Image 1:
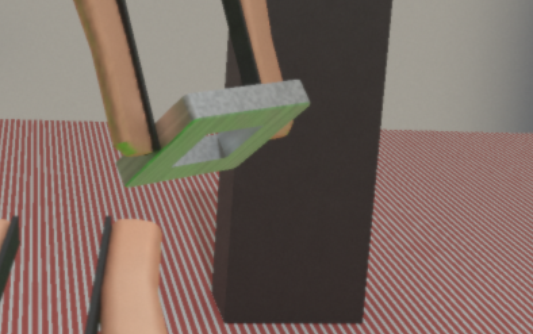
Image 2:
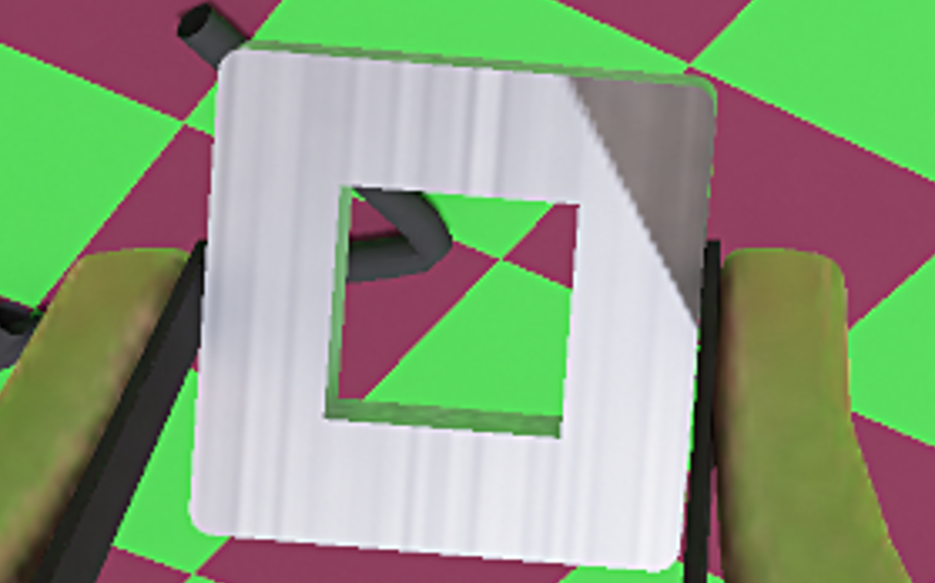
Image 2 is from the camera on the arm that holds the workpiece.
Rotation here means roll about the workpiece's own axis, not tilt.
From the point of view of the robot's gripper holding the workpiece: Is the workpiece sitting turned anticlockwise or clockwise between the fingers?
clockwise
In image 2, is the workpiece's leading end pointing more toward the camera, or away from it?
away
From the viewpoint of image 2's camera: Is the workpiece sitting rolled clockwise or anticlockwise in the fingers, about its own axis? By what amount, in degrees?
5° clockwise
